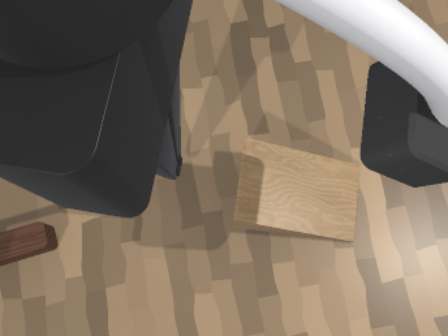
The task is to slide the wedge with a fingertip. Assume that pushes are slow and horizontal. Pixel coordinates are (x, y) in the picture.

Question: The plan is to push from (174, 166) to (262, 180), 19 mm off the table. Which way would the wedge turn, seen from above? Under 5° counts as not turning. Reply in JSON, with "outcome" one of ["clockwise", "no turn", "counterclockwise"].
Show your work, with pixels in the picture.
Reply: In the picture, it goes mostly right.
The center of mass is at (282, 191). Projected to the push's height, it's at (284, 187).
The push's line passes through the center of mass.
Pushing right, through the center of mass, slides it with almost no turn.
Answer: {"outcome": "no turn"}
